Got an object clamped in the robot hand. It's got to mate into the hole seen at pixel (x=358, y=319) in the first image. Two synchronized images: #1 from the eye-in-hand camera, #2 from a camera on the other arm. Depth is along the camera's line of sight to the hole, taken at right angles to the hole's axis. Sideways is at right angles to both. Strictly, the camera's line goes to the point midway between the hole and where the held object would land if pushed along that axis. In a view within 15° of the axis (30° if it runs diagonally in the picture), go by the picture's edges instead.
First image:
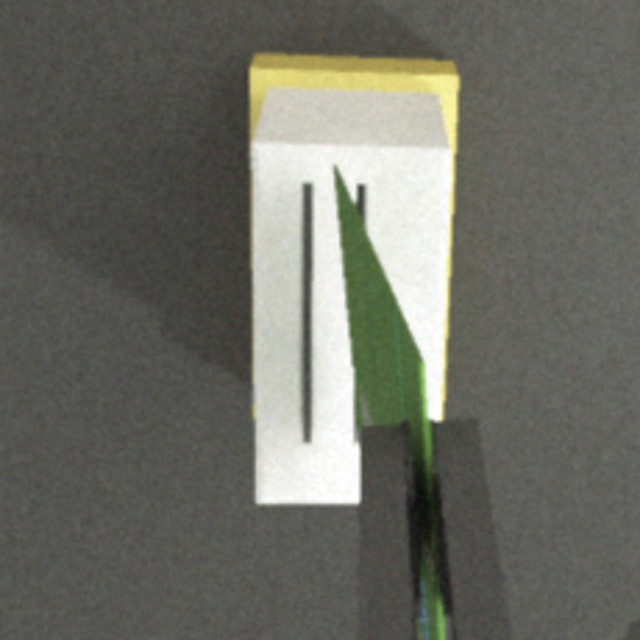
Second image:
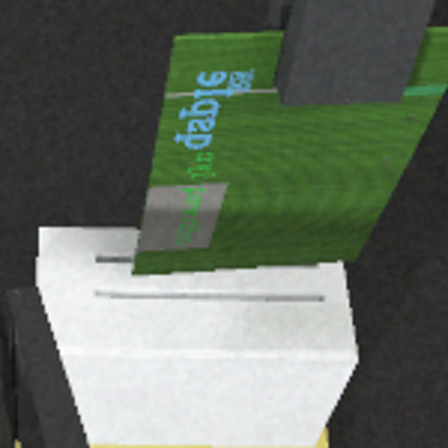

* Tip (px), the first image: (347, 302)
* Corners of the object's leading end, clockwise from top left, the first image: (332, 171), (337, 171), (361, 423), (356, 423)
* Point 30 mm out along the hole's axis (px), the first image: (357, 385)
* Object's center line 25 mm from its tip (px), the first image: (367, 357)
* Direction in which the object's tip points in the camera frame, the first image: [-0.23, -0.38, 0.90]
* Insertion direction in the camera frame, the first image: [-0.09, -0.38, 0.92]
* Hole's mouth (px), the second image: (211, 295)
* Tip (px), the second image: (245, 267)
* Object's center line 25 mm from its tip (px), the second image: (266, 213)
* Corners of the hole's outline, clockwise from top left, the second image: (97, 288), (321, 293), (322, 300), (97, 296)
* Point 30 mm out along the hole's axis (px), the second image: (231, 217)
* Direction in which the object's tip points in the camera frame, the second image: [0.04, 0.51, 0.86]
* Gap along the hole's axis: 9 mm
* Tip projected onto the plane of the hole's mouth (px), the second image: (239, 288)
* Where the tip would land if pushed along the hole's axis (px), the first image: (348, 285)

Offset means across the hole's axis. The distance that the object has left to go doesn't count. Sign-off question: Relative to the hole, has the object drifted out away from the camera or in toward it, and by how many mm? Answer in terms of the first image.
In toward the camera, 7 mm

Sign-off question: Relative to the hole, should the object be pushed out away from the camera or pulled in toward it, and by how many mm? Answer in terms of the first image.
Out away from the camera, 7 mm

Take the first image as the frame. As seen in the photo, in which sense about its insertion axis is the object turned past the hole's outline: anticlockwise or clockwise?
anticlockwise

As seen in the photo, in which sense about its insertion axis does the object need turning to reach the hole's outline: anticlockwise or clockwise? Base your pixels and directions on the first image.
clockwise

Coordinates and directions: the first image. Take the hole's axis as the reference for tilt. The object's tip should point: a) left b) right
b
